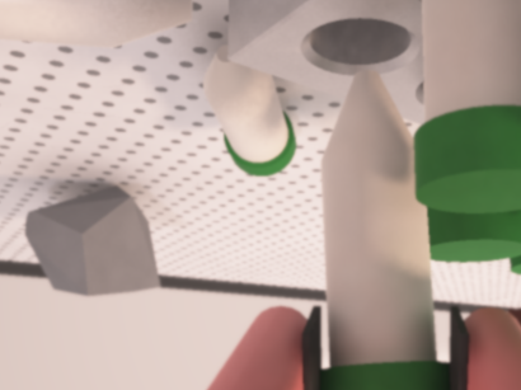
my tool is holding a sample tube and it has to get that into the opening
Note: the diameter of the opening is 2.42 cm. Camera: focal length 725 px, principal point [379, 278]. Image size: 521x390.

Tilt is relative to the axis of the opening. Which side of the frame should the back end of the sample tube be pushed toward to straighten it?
Left
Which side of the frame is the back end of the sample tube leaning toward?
Right
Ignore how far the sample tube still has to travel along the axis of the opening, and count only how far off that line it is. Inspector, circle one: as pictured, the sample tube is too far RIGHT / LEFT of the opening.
Right
